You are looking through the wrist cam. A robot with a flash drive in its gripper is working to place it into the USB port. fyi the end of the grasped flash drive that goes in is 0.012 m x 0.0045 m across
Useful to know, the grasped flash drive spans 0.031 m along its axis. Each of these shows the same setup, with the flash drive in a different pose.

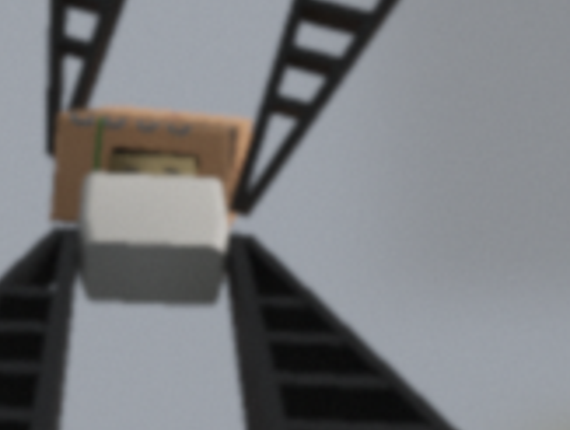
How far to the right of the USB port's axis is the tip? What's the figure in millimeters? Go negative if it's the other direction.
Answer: 0.0

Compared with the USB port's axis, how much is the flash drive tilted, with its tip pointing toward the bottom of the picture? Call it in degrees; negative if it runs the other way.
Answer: -17

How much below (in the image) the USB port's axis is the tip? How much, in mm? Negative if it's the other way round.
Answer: 0.0

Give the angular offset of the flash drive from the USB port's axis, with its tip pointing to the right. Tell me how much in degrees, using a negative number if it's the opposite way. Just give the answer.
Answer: -8

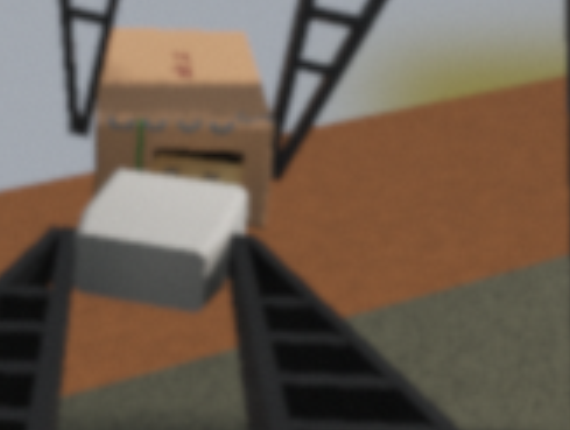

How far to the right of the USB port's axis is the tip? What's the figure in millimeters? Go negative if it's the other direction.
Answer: 0.1

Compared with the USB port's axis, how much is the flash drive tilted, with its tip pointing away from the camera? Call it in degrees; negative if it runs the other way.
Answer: 3

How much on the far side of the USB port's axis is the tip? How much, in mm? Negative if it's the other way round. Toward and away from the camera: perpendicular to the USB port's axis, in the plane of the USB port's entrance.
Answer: -0.1

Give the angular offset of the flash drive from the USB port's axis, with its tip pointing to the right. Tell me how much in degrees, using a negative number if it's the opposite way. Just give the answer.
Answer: 15

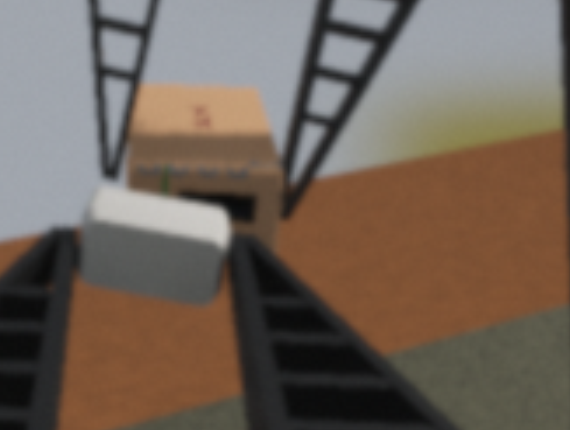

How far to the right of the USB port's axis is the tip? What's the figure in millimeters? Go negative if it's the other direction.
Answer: -8.7

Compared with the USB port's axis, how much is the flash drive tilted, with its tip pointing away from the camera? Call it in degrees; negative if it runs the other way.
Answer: 11

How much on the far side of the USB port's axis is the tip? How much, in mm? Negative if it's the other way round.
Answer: -8.4

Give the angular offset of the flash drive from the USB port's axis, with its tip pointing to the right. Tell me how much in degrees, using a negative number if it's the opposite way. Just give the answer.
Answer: 1

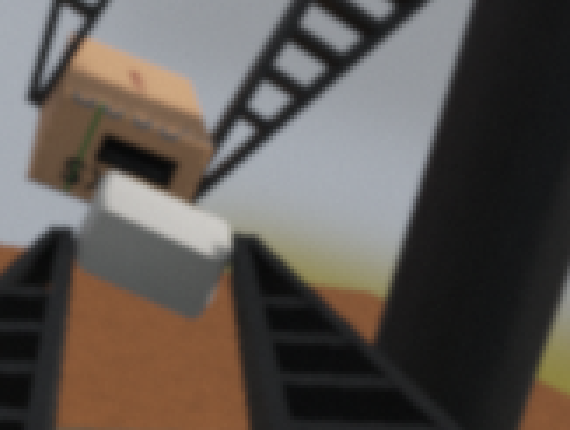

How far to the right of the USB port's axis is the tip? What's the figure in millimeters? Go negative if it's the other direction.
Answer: 2.2

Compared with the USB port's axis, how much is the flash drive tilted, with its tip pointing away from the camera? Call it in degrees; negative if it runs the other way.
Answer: 7

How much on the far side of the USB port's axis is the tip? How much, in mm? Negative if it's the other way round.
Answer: 1.5

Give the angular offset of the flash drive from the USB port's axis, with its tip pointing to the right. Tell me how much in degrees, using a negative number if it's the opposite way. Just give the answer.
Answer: 4

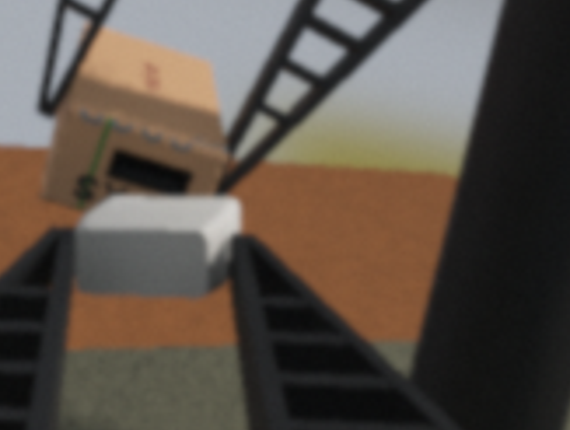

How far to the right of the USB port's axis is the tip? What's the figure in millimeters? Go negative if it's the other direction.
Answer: 5.4

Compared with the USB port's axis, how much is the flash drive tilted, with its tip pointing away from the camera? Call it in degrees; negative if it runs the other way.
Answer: 14

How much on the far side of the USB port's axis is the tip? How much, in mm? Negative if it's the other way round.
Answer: 0.5

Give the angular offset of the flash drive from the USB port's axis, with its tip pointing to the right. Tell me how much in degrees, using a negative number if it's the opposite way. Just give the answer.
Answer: 12

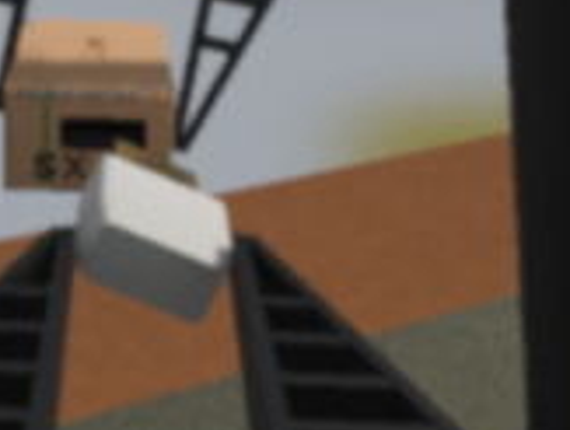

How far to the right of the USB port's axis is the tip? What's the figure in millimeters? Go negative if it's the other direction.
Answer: 6.4

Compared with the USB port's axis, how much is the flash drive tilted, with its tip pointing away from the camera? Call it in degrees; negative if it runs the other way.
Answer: -3

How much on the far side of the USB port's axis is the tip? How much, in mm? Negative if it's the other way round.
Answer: 2.5

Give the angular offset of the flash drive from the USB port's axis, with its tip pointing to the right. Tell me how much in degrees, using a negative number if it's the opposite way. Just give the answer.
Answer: 2

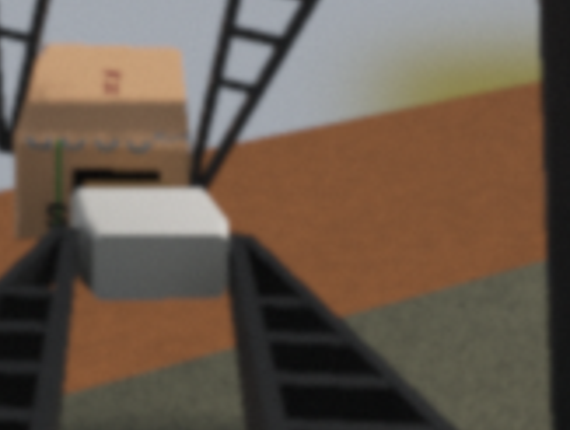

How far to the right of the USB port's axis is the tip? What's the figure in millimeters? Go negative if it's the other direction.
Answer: 1.6

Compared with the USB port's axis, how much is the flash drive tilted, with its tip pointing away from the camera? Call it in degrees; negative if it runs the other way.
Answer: 9

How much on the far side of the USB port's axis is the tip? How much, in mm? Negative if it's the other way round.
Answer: 0.2

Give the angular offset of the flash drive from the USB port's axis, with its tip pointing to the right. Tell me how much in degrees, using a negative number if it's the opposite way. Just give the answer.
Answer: -7

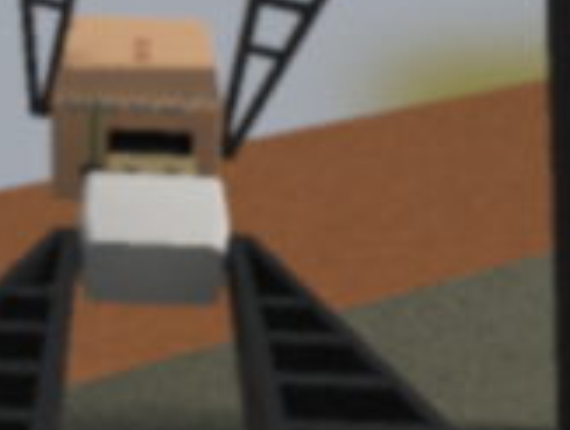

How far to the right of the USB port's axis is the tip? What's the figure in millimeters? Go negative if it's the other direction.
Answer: 0.0

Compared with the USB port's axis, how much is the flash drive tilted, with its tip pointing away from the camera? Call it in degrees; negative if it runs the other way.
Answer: 0

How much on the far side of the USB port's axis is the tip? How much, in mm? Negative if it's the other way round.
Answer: 0.0

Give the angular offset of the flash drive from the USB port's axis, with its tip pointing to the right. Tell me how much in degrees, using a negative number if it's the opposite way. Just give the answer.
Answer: 0
